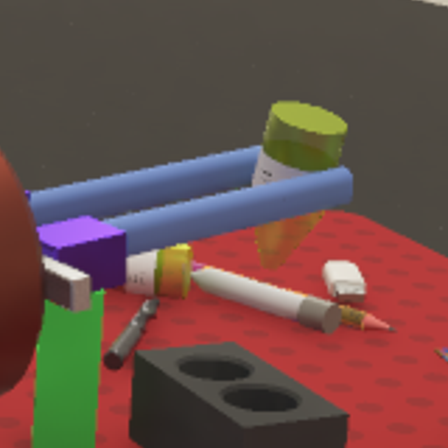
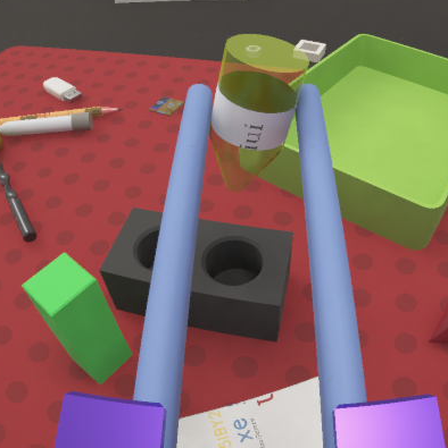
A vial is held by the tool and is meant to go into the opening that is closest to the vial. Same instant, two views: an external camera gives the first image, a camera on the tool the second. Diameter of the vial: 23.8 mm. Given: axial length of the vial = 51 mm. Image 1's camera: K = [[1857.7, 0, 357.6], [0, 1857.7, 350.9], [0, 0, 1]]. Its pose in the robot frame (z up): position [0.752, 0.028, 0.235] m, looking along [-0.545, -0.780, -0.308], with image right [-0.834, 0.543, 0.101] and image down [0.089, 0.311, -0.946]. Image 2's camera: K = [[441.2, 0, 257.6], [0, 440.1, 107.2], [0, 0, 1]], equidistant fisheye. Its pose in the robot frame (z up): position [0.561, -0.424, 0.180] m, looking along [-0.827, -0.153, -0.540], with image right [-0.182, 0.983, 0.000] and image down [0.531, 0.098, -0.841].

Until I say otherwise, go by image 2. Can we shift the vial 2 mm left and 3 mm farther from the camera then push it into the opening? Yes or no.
No. Swing the vial's rear end 12 degrees left, pivoting on its leading end. Then make that move, and slide it straight in.
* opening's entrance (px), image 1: x=260, y=397
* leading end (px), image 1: x=269, y=265
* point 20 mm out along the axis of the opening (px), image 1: x=266, y=339
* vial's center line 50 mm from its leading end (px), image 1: x=308, y=119
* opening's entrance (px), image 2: x=233, y=260
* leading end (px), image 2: x=234, y=186
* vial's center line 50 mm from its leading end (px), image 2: x=267, y=54
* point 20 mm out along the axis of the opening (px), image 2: x=231, y=228
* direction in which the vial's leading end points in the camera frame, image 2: [-0.21, 0.83, 0.51]
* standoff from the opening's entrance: 45 mm
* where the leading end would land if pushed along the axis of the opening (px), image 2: x=238, y=266
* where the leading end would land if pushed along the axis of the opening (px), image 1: x=257, y=400

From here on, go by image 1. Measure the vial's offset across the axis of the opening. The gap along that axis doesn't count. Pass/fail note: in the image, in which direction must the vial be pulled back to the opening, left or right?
Right
